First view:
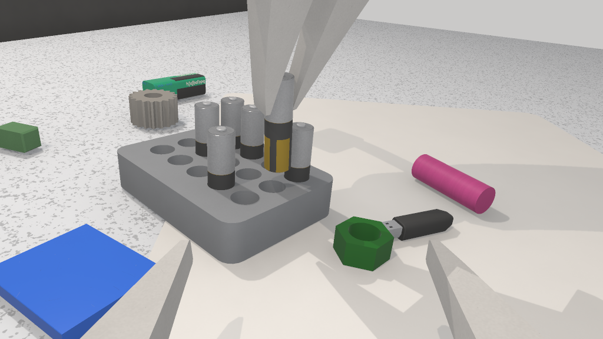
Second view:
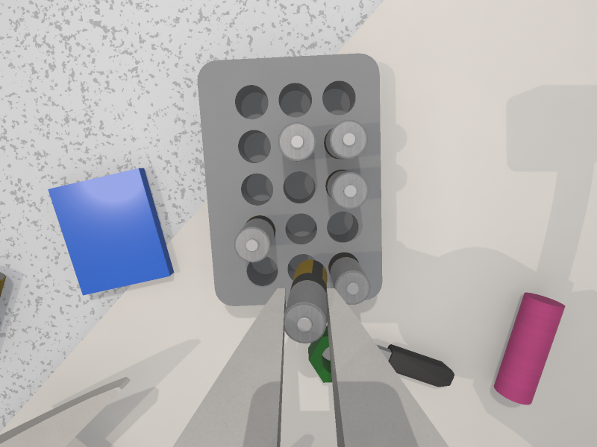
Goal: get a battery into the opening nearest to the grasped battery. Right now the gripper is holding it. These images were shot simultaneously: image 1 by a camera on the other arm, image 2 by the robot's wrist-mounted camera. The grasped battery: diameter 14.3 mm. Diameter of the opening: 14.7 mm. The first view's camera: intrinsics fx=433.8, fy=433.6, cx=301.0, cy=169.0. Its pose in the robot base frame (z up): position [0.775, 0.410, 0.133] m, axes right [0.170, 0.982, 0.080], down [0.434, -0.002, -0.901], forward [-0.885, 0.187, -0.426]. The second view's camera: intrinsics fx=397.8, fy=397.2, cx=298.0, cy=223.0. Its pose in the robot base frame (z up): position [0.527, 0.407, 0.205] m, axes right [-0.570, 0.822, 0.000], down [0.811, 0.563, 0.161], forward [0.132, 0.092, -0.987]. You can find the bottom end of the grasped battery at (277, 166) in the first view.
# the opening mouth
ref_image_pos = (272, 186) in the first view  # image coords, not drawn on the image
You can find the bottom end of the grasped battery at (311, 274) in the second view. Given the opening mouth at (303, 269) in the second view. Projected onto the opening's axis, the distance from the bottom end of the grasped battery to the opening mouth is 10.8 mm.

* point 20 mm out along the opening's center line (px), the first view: (274, 152)
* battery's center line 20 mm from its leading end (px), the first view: (278, 132)
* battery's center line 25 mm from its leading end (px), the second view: (308, 295)
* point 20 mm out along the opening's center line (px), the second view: (303, 282)
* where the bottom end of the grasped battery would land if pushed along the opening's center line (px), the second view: (310, 268)
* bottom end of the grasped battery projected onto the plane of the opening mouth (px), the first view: (276, 184)

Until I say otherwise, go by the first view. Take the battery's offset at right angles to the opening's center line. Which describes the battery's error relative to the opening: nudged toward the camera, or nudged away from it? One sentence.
It's nudged away from the camera.

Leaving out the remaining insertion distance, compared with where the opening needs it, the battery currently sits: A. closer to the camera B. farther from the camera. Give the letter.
B

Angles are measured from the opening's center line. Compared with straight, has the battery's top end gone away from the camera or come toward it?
Toward

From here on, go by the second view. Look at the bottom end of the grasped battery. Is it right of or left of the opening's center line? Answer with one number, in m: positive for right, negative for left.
0.003

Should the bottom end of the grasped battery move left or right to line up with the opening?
left
